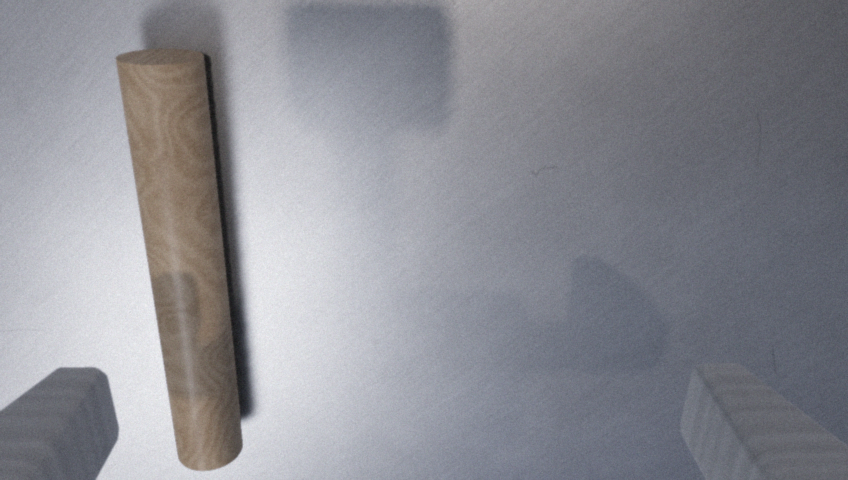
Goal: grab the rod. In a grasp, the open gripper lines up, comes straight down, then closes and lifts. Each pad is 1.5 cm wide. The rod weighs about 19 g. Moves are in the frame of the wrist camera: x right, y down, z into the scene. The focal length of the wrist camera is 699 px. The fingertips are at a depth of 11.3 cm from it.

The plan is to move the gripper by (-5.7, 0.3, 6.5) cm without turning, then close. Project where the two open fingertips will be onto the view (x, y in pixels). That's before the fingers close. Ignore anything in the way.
(1, 354) and (368, 352)

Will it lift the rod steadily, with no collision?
No

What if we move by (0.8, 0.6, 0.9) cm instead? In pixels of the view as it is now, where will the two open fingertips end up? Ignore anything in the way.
(185, 423) and (715, 419)

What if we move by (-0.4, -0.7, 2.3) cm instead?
(147, 339) and (624, 337)

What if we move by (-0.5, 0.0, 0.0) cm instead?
(84, 402) and (657, 398)

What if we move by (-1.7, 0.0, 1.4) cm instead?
(49, 384) and (562, 381)

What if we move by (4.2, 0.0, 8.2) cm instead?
(396, 333) and (724, 332)
